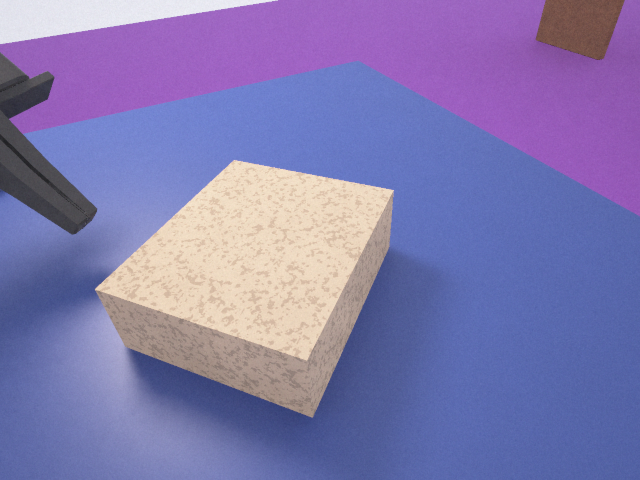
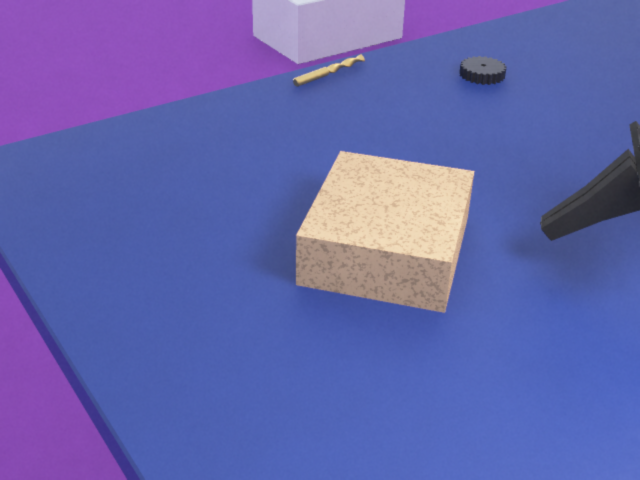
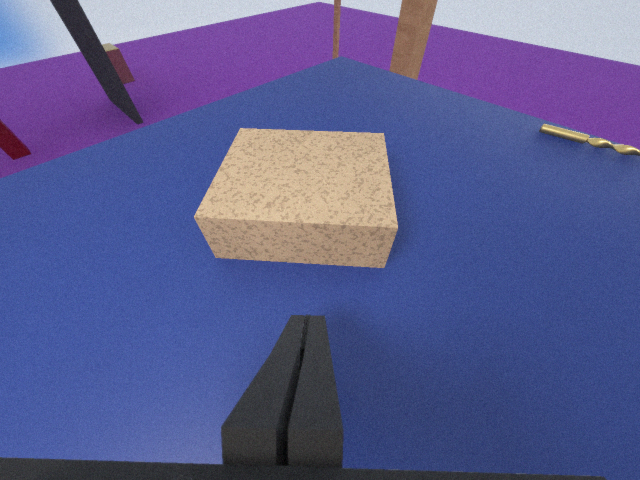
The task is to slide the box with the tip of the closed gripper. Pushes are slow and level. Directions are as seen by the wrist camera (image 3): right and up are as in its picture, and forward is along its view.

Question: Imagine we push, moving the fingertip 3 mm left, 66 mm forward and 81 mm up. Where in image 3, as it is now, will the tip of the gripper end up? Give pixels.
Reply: (307, 189)

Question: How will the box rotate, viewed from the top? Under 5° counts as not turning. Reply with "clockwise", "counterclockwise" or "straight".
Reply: straight

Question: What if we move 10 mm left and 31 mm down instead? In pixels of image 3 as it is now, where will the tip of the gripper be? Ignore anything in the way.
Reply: (289, 388)

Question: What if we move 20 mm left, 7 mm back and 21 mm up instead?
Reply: (264, 287)

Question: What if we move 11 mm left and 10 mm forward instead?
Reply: (288, 320)
